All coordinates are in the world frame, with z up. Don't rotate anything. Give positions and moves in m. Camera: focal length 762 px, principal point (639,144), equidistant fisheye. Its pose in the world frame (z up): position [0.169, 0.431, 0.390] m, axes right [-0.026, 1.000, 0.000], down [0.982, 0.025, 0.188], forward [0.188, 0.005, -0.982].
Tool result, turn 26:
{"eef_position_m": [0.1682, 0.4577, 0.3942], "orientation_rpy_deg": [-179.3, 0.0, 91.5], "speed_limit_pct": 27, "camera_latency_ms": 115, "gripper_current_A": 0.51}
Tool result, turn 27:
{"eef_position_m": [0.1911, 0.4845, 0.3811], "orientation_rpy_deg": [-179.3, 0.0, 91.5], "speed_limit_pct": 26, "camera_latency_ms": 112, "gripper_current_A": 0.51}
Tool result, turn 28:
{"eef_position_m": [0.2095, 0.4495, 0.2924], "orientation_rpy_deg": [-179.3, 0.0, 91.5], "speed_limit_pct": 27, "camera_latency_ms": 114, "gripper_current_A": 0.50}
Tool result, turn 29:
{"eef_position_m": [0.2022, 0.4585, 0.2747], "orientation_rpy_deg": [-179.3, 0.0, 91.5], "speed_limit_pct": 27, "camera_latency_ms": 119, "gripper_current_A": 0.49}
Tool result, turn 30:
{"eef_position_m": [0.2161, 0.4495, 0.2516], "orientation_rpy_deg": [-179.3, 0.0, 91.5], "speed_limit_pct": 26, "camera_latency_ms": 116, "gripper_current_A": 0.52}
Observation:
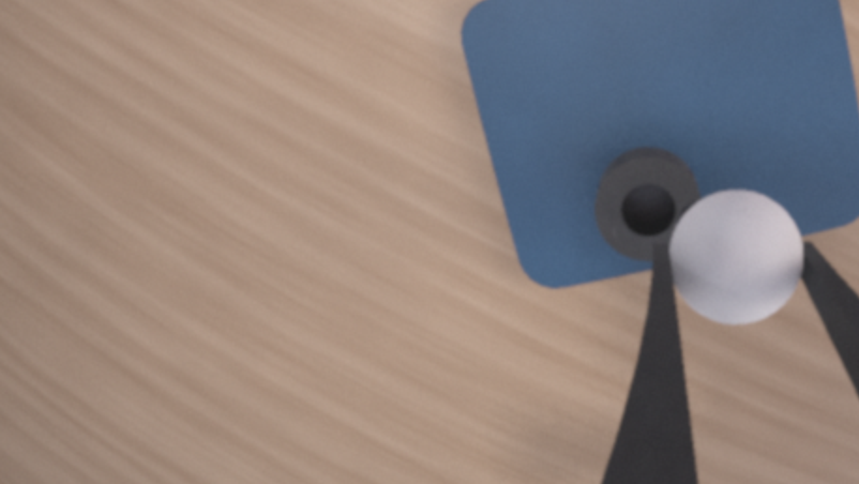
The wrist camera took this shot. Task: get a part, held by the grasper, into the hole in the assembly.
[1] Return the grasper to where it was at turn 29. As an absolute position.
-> [0.2022, 0.4585, 0.2747]
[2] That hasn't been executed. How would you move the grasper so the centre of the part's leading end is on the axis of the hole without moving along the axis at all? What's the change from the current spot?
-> [0.0002, -0.0113, 0.0000]
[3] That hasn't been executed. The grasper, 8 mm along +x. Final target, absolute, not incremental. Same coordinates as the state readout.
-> [0.2241, 0.4495, 0.2516]
